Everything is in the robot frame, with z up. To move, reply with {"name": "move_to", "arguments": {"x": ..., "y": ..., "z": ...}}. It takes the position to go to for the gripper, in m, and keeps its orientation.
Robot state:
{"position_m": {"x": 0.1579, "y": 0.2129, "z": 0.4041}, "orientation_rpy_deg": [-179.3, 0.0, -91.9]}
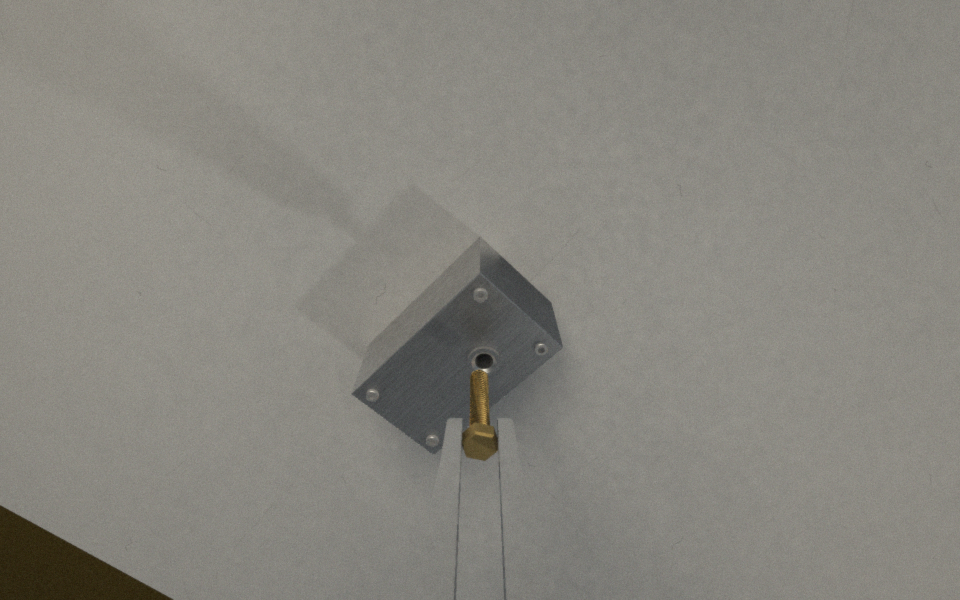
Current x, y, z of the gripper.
{"x": 0.1579, "y": 0.2129, "z": 0.4041}
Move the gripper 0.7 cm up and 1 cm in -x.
{"name": "move_to", "arguments": {"x": 0.1479, "y": 0.2129, "z": 0.4111}}
